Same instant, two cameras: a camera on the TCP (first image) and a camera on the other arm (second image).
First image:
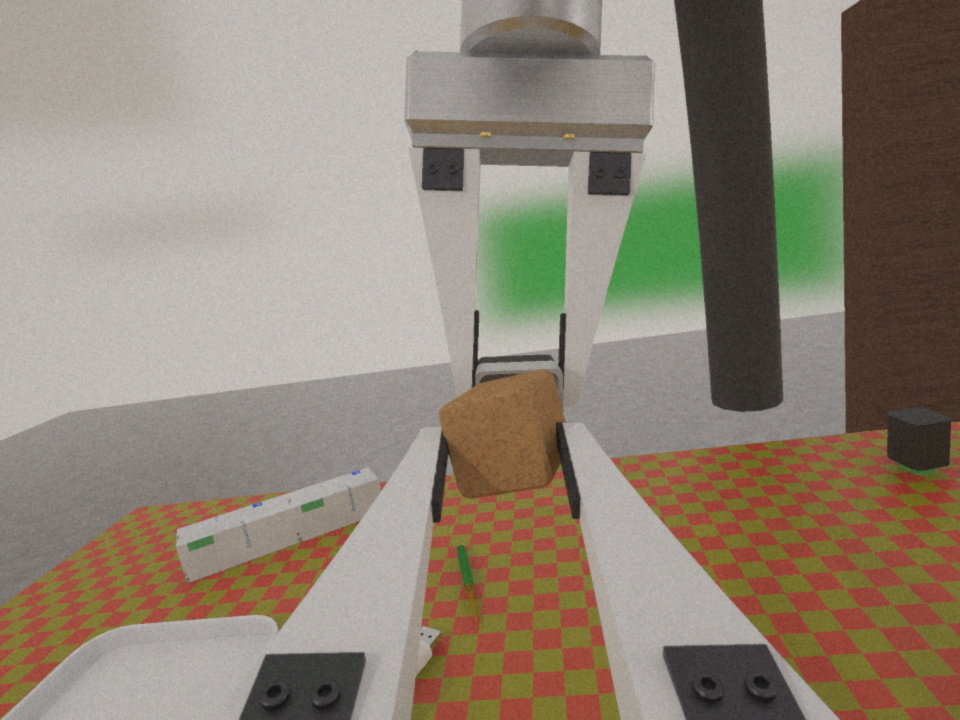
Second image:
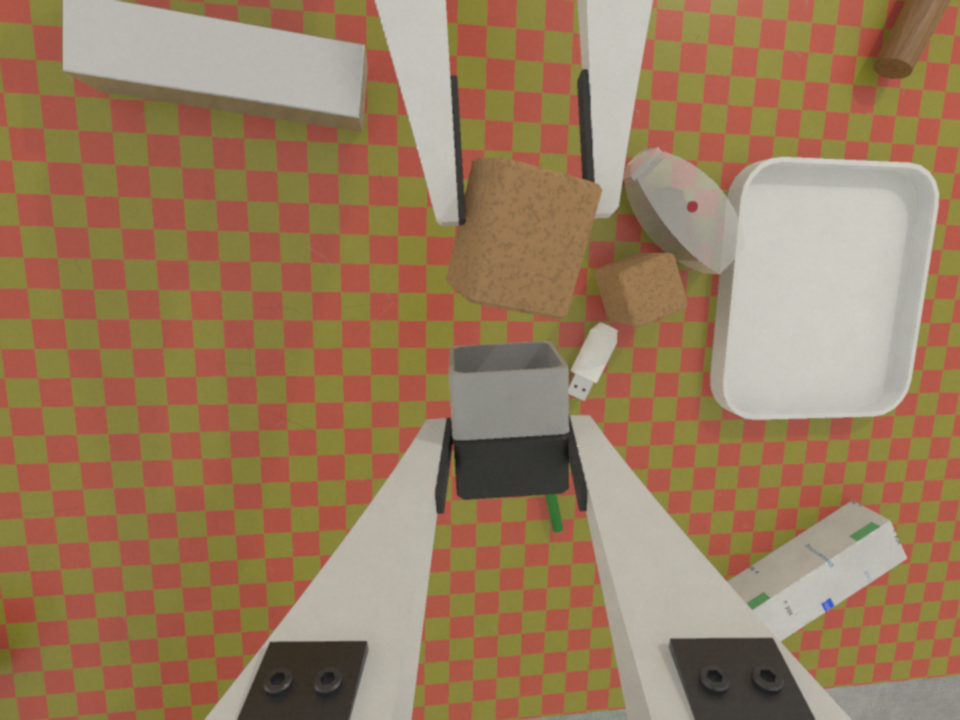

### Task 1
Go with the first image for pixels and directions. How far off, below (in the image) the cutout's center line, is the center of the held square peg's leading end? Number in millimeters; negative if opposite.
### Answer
-3
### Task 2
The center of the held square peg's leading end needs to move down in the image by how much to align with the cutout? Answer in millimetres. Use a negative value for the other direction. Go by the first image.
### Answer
3
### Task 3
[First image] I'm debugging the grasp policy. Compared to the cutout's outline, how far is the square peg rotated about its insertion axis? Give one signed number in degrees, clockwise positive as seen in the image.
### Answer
-13°
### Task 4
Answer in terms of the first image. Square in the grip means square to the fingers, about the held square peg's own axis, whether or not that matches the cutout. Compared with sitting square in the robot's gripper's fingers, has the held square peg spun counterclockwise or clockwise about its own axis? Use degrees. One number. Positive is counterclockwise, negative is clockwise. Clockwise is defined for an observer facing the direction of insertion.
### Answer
13
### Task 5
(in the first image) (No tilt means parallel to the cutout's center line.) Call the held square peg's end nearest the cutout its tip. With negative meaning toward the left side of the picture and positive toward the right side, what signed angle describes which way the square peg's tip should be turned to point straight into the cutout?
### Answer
-16°
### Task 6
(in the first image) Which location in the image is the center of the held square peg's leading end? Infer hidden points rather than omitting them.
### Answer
(522, 416)
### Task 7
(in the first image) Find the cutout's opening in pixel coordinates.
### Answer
(520, 412)
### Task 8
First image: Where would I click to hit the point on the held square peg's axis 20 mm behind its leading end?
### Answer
(507, 431)
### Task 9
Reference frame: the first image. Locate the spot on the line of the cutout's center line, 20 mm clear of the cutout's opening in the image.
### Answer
(522, 426)
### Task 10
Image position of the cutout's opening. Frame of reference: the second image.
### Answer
(504, 356)
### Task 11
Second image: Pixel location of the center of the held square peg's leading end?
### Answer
(502, 300)
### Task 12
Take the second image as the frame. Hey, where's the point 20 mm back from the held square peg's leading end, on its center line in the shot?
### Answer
(520, 232)
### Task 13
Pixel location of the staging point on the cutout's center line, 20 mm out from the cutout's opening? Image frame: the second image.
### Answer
(501, 290)
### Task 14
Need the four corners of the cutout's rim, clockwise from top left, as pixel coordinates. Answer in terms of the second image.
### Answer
(453, 347), (547, 341), (564, 367), (453, 373)
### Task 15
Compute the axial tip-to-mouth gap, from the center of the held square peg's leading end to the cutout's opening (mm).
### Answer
17 mm
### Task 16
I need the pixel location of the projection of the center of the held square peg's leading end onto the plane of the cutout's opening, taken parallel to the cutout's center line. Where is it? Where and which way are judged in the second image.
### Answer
(505, 358)
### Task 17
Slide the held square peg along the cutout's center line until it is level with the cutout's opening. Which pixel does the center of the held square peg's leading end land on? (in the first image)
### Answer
(520, 404)
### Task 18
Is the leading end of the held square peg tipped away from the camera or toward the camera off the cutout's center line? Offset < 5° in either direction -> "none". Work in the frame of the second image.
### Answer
none
